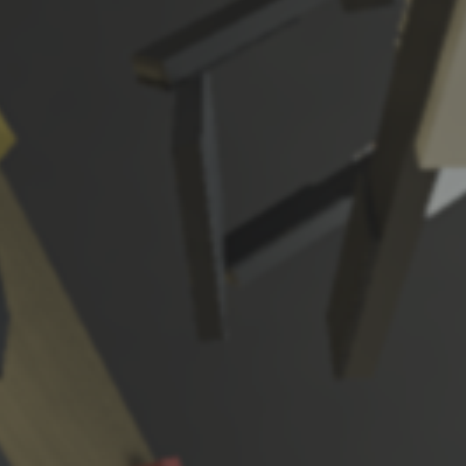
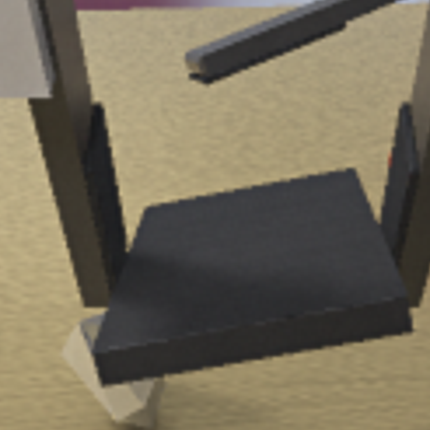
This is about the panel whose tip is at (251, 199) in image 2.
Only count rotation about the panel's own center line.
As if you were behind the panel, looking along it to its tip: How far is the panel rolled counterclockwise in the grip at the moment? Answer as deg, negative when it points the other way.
11
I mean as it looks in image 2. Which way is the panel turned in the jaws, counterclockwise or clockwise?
counterclockwise
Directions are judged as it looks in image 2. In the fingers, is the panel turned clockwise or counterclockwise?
counterclockwise
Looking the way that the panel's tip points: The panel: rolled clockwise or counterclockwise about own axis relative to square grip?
counterclockwise
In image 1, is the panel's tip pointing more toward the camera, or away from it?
toward
